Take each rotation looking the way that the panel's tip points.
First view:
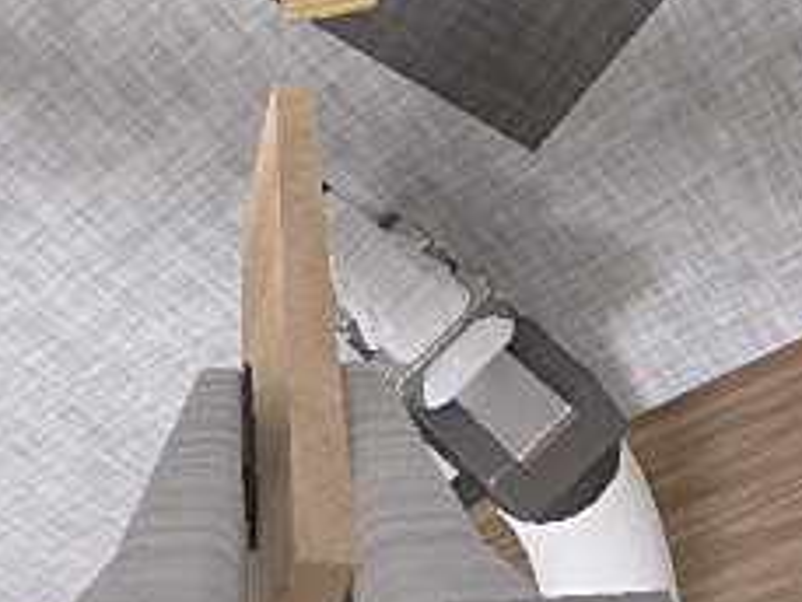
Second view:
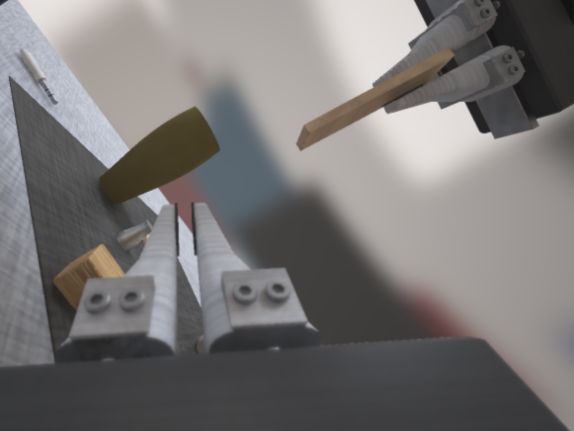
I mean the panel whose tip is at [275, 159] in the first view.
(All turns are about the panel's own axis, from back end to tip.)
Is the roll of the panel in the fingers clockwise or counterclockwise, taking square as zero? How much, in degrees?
clockwise, 15°
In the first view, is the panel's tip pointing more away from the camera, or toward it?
away
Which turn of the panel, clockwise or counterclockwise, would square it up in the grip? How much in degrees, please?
counterclockwise, 15°
